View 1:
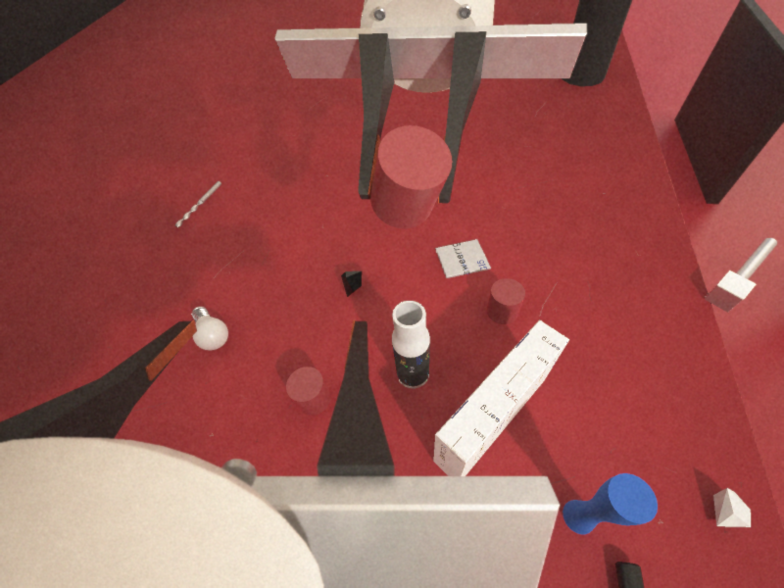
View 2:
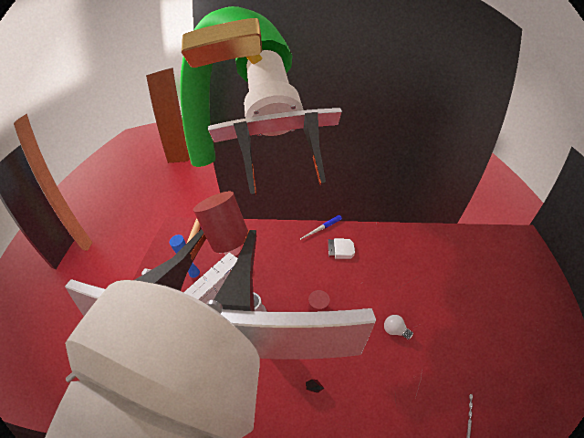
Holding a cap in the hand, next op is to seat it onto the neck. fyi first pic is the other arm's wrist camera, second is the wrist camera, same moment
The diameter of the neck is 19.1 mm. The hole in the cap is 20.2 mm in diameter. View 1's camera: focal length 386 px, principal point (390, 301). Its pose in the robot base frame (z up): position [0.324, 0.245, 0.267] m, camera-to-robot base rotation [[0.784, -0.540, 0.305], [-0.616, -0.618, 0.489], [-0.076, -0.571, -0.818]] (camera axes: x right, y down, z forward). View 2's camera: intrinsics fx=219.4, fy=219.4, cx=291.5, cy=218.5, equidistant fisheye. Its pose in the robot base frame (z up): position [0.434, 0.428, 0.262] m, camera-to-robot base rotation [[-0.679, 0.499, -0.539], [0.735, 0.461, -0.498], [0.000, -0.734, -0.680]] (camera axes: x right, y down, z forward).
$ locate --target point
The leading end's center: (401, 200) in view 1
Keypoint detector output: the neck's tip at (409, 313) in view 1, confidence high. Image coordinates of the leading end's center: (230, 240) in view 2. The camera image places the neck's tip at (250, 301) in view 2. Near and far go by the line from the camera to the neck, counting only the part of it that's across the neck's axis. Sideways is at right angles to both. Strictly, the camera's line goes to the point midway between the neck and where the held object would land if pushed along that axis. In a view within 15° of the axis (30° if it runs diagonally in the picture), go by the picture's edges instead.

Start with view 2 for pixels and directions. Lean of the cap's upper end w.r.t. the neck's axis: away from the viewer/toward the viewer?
Away
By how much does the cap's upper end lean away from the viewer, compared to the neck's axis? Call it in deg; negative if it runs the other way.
21
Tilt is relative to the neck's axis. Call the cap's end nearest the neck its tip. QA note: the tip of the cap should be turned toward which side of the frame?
Left
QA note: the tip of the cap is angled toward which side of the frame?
Right
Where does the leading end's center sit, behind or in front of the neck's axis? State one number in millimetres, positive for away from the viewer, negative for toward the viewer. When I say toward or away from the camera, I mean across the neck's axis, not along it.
-0.1
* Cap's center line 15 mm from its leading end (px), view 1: (408, 178)
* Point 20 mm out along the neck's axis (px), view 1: (407, 293)
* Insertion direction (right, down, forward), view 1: [0.08, 0.57, 0.82]
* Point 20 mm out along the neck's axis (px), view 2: (246, 290)
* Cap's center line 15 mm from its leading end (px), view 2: (221, 219)
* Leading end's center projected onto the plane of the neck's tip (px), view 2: (250, 301)
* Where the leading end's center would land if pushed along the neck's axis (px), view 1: (409, 313)
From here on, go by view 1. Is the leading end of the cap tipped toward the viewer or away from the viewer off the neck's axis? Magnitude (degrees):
19° away
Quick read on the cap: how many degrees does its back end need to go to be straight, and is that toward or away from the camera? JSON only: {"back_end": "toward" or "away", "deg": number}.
{"back_end": "away", "deg": 19}
